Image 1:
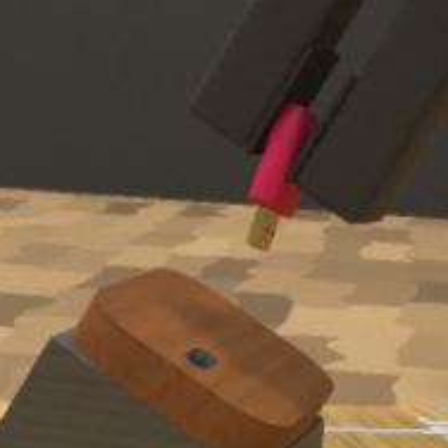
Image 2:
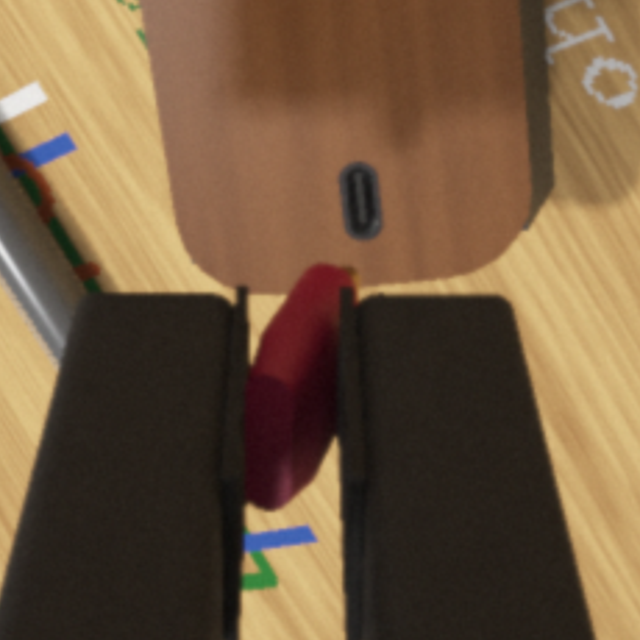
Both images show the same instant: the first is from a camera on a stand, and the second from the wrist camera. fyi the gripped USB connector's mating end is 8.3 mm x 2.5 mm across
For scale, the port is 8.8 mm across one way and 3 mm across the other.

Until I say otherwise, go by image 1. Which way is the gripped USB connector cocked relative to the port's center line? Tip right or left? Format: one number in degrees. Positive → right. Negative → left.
13

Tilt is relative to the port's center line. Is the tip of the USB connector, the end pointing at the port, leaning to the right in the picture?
Yes

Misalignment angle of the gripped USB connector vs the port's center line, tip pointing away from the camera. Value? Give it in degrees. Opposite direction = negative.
-16

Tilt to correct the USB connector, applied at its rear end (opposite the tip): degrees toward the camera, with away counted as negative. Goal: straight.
16°

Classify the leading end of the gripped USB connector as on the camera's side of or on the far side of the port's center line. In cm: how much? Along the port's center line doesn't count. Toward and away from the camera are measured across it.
Far side, 0.26 cm

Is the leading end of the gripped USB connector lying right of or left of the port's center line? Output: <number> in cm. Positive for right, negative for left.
-0.17

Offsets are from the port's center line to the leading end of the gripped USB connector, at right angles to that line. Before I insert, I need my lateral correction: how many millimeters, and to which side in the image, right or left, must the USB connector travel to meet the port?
1.7 mm, right

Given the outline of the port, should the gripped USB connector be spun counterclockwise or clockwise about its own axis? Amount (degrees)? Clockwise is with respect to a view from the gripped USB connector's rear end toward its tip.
Counterclockwise, 7°

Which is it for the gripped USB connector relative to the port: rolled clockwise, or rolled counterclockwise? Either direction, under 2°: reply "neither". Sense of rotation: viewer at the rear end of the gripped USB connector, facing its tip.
Clockwise
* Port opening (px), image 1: (200, 358)
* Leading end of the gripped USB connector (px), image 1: (256, 248)
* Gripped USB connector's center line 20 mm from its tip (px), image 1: (294, 138)
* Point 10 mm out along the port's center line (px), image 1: (230, 310)
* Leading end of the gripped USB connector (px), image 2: (346, 305)
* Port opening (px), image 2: (361, 201)
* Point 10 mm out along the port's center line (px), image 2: (365, 255)
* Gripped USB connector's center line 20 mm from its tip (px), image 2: (284, 411)
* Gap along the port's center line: 2.09 cm
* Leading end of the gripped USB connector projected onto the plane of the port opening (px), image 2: (340, 186)
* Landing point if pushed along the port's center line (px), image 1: (194, 349)

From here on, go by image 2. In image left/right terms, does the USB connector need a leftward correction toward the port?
No

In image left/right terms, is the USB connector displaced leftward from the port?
Yes
